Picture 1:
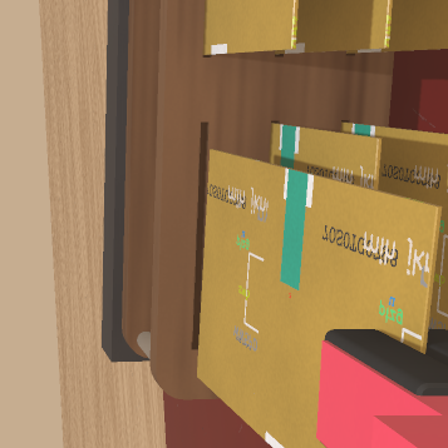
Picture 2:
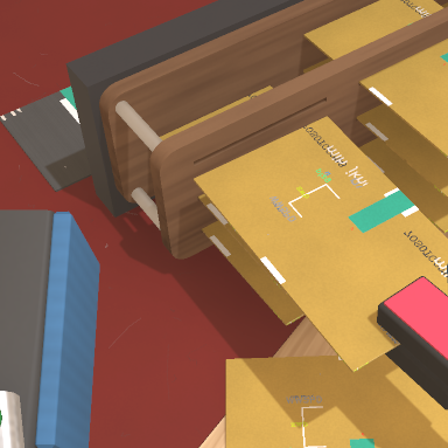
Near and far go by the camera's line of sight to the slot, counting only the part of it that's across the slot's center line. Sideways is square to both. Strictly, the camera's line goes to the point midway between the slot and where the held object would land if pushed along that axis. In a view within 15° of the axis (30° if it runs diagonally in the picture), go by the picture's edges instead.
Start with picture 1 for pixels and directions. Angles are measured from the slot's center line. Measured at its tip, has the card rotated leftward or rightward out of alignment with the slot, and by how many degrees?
Leftward, 3.9°

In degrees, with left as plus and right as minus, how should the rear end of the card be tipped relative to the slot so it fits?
+3.9°

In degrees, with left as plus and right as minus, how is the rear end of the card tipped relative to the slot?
-3.9°

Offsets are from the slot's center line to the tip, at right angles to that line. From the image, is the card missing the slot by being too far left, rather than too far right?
Yes

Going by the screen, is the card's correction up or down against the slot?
The correction is up on the screen.

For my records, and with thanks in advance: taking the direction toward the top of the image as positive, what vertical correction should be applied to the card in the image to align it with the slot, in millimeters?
+5.1 mm

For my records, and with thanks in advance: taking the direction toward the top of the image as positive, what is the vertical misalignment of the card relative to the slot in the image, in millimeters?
-5.1 mm
